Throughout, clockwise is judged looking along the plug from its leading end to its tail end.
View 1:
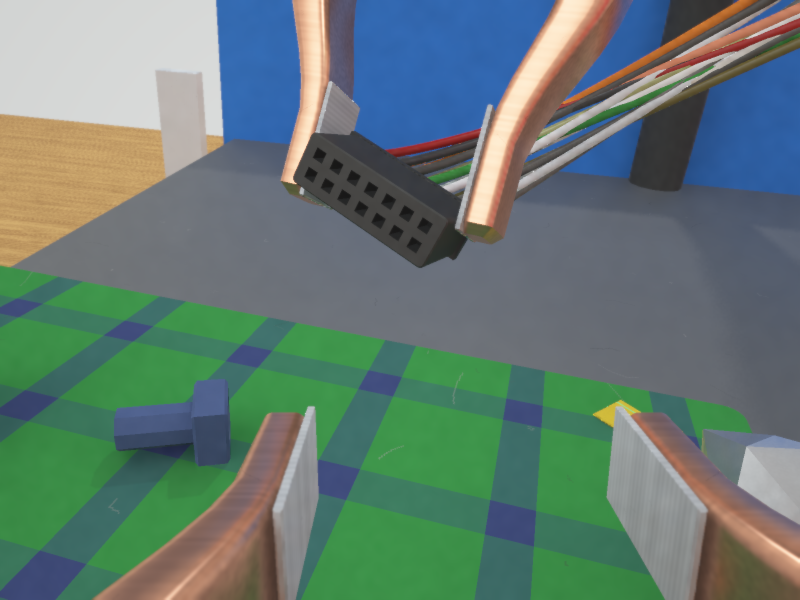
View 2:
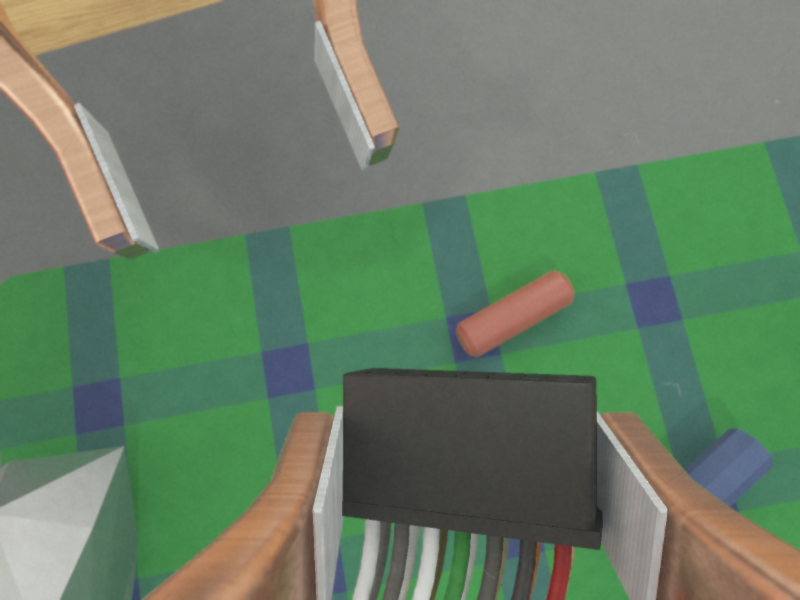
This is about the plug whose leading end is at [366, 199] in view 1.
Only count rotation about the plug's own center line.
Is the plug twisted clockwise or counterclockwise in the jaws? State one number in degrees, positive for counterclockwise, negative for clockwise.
-20
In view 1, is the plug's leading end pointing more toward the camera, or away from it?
Toward
